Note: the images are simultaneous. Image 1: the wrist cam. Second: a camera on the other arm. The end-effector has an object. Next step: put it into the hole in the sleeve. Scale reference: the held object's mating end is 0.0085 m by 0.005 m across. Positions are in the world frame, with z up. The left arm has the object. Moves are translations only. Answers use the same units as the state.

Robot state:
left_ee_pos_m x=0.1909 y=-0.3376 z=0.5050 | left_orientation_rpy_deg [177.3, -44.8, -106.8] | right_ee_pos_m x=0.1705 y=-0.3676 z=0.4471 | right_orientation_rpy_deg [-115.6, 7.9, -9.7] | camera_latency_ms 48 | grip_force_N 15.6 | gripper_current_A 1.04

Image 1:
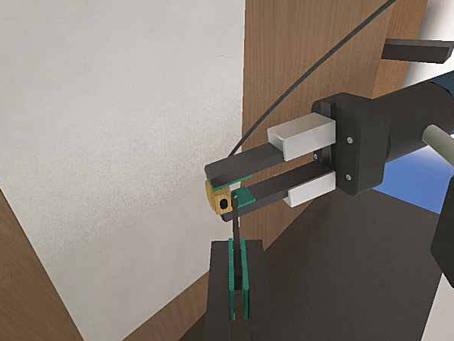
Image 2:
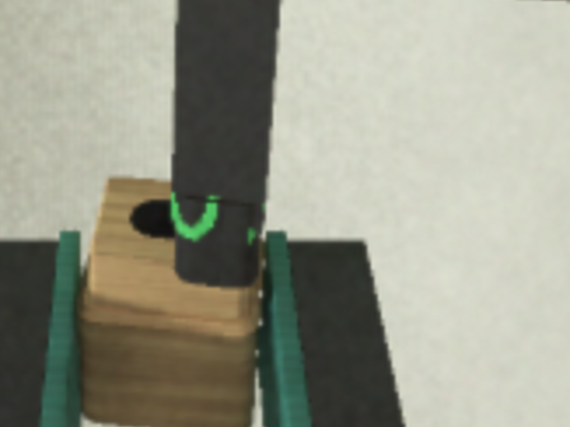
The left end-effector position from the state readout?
x=0.1909 y=-0.3376 z=0.5050

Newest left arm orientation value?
[177.3, -44.8, -106.8]
